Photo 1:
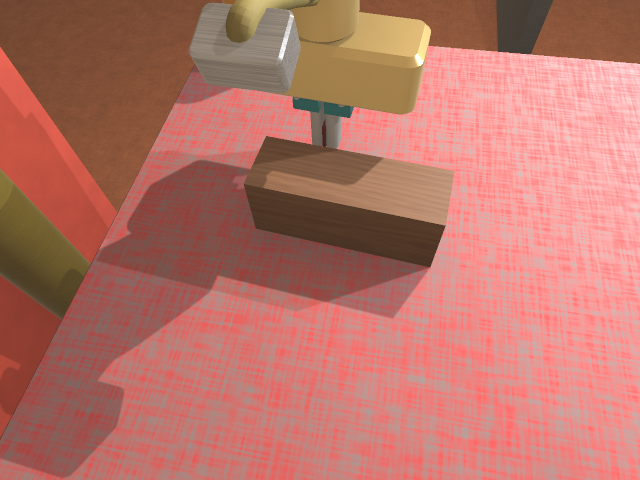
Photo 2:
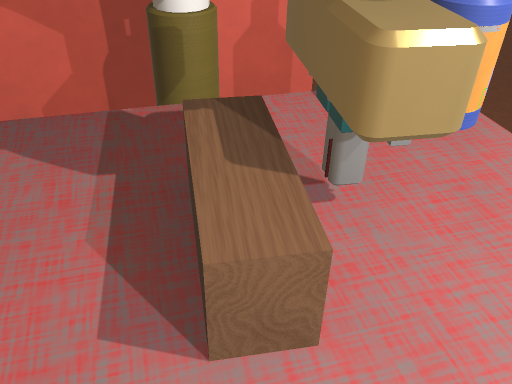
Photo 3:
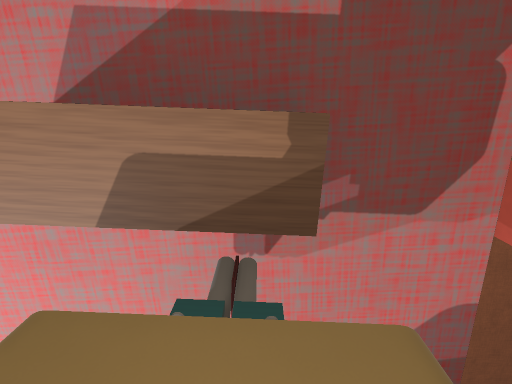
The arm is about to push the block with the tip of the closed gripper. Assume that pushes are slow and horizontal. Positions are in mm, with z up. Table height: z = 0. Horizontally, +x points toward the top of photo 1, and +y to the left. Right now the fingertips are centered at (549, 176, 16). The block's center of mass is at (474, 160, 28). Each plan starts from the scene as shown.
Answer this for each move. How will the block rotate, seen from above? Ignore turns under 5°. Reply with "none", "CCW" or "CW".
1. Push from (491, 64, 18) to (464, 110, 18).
CW
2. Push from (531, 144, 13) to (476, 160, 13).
none
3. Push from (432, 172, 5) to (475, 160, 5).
none
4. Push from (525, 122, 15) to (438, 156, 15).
CW
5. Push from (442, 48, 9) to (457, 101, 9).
none
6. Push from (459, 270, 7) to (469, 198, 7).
CW
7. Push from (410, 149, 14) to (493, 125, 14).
CCW
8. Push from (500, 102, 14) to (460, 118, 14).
CW
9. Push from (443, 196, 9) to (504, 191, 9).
CW
